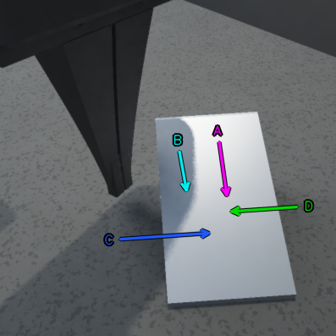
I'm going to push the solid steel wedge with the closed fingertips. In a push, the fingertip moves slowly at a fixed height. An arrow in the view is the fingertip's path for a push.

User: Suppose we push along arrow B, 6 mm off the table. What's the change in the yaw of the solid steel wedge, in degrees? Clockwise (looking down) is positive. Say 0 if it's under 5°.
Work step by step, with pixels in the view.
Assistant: The push goes from [179, 151] to [186, 190].
In the view, it goes mostly down.
The center of mass is at [212, 191]. Projected to the push's height, it's at [211, 202].
The push's line passes left of the center of mass.
Pushing down, left of the center of mass, turns it counterclockwise.
Answer: -24
